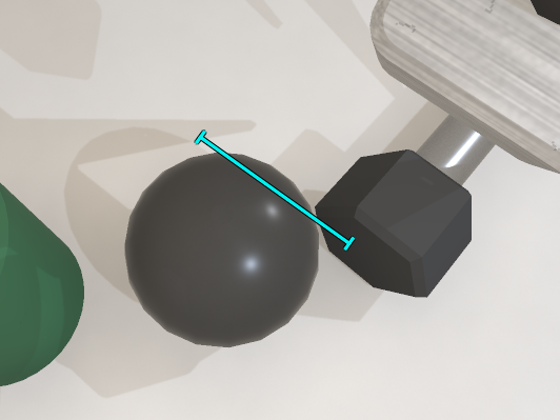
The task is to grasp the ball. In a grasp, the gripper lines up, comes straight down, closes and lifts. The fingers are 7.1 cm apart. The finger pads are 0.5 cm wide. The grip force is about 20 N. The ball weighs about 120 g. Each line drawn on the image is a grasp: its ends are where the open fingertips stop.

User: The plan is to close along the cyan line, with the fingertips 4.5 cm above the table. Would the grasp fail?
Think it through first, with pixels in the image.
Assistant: Open fingertips: (200, 137) and (349, 243)
Way in: clear.
The fingers overlap it by 1.7 cm from their tips.
They meet a corner or a slope.
That's too steep for friction to hold.
Answer: Yes.
